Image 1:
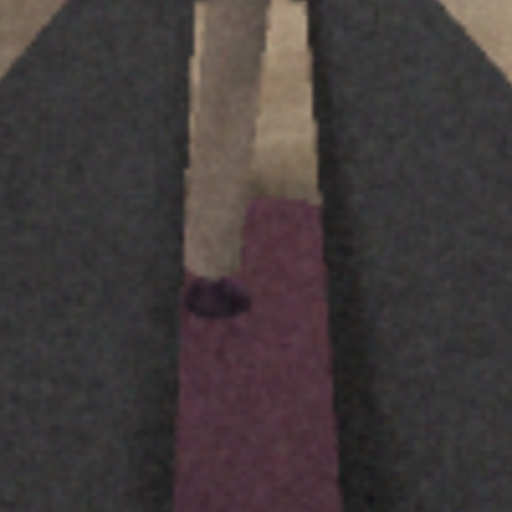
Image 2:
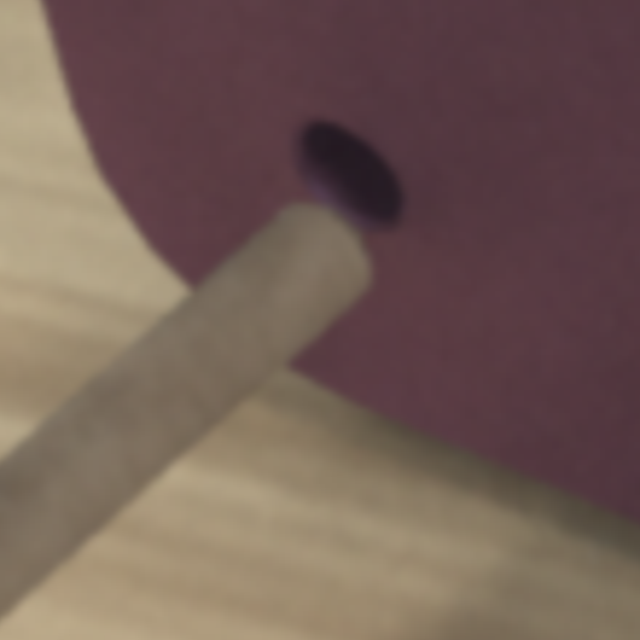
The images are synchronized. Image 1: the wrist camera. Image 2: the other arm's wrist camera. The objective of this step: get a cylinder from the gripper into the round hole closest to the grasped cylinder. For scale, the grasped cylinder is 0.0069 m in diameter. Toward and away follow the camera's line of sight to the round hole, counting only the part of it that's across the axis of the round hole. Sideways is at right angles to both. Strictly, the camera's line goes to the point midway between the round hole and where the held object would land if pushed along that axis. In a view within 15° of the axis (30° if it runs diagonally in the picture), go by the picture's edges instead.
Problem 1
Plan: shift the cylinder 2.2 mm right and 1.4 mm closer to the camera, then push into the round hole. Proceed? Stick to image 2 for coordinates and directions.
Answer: No. That move goes the wrong way. Swing the cylinder's tail end 5.0° right and 3.8° closer to the camera, pivoting on its leading end. Move the cylinder 2.2 mm left and 1.4 mm closer to the camera. Then push it straight in.
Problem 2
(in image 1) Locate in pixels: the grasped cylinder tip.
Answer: (210, 268)
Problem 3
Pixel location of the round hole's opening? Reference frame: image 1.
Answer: (217, 298)
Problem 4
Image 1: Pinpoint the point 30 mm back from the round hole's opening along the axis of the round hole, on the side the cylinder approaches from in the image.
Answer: (210, 82)
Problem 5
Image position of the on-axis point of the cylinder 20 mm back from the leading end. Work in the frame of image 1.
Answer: (225, 128)
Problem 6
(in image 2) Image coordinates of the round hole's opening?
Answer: (347, 176)
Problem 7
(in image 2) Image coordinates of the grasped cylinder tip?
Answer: (339, 237)
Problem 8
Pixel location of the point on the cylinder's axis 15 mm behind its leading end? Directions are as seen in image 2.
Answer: (173, 386)
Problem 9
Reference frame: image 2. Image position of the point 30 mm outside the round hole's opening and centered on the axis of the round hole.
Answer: (45, 501)
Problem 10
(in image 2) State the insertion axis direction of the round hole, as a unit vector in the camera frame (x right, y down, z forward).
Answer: [0.53, -0.68, 0.51]
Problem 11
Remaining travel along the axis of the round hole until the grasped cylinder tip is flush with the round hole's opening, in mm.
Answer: 2.7 mm
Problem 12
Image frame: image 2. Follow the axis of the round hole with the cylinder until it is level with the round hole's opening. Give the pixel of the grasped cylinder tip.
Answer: (365, 210)
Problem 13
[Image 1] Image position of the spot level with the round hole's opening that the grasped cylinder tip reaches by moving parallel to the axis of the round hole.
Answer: (210, 286)
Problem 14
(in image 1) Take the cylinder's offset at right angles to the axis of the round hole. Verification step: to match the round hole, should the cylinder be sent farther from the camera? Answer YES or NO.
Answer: NO
